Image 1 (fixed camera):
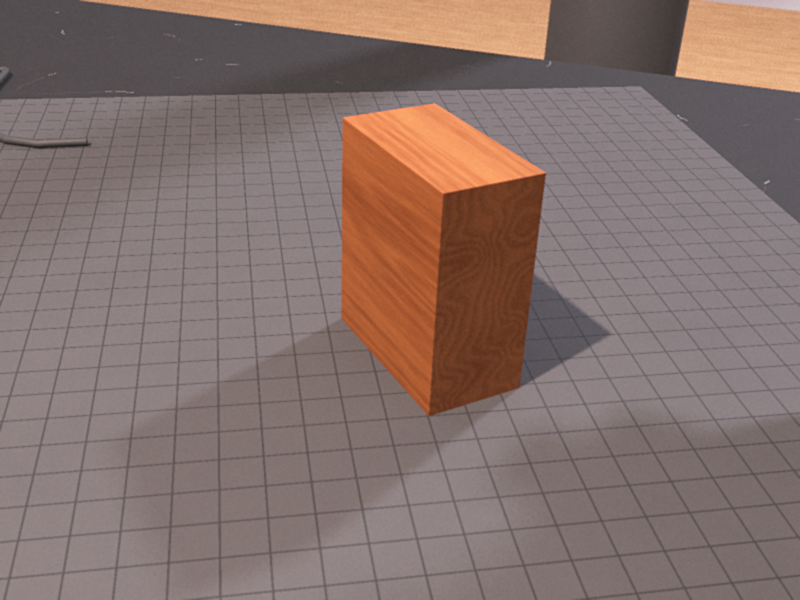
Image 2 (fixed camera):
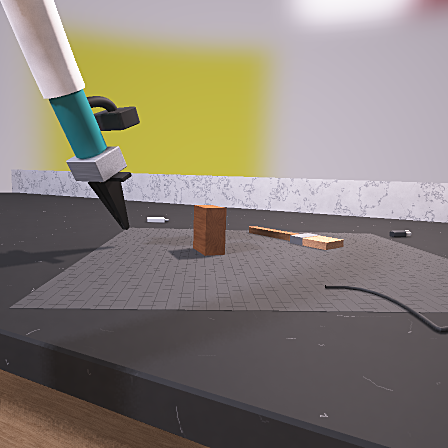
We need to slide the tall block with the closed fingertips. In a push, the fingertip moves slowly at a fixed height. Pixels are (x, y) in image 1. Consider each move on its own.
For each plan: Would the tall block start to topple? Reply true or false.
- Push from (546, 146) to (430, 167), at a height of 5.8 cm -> true
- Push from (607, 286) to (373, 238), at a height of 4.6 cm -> false
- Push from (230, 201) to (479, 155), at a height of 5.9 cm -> true
